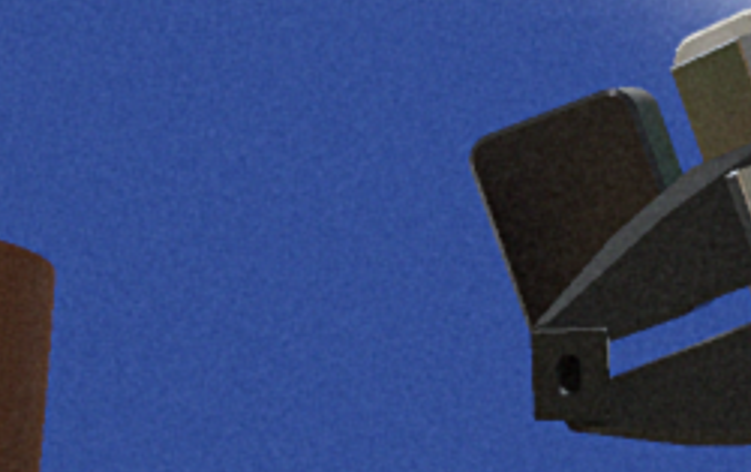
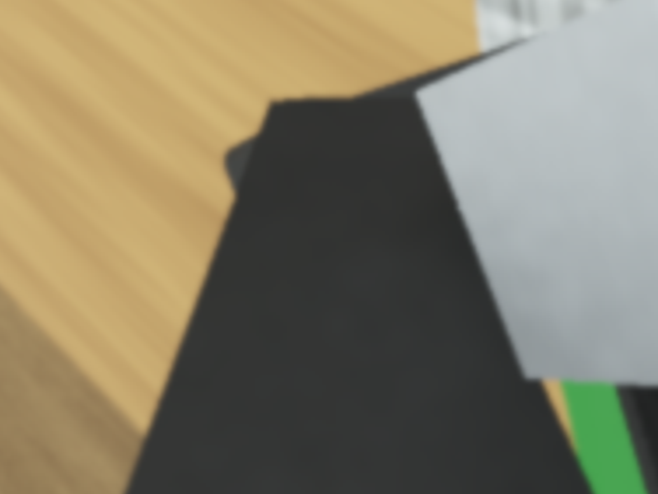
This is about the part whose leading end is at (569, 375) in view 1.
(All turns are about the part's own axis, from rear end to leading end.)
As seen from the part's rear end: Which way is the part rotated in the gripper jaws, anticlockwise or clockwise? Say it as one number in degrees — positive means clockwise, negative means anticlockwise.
-18
